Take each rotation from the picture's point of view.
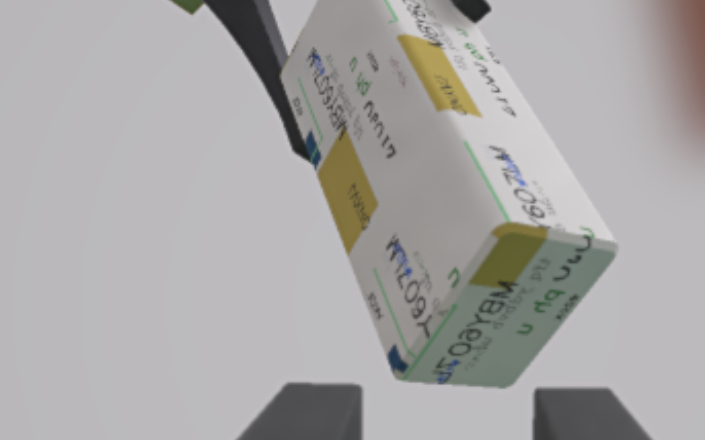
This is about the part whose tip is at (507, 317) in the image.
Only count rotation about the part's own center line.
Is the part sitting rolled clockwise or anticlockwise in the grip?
anticlockwise
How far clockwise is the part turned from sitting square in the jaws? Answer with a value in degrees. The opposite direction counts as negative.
-21
